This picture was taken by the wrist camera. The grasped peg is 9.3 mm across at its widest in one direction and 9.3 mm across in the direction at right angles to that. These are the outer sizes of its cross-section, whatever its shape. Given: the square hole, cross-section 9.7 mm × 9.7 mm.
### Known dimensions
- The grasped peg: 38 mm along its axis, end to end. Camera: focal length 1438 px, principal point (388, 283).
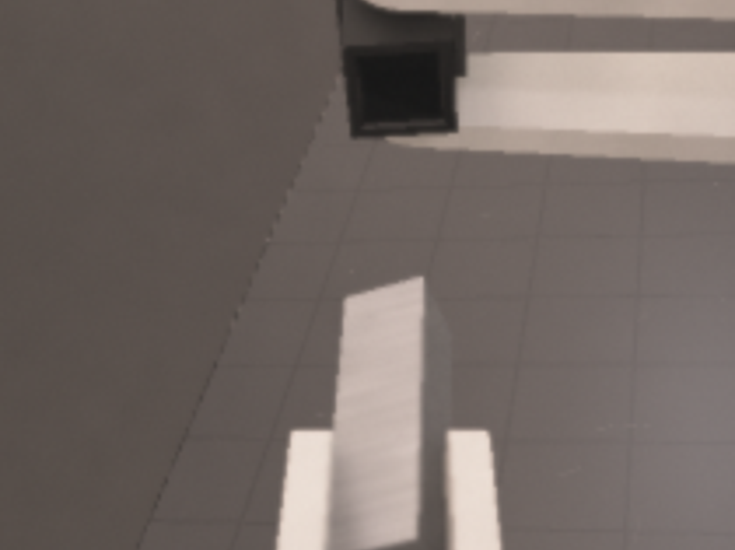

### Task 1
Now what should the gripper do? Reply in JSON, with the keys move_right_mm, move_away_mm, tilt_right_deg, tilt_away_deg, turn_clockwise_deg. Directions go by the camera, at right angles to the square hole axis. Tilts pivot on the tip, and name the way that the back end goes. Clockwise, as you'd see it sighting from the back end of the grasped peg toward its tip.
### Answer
{"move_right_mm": -0.2, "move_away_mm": -12.5, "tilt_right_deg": 1, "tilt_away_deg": 2, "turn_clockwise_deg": 17}
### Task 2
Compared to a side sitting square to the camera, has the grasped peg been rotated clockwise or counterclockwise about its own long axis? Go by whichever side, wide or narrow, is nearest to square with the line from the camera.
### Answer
counterclockwise
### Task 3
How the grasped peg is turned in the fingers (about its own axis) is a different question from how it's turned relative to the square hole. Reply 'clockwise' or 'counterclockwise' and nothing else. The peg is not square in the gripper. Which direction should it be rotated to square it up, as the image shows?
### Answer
clockwise
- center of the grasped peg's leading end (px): (399, 317)
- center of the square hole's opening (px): (400, 91)
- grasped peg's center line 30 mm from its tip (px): (389, 518)
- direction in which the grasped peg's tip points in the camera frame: [0.04, -0.63, 0.78]
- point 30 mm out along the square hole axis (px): (398, 248)
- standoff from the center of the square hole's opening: 27 mm
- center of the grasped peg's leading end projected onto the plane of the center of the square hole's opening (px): (401, 174)
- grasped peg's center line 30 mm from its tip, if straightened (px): (396, 524)
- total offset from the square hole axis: 12 mm
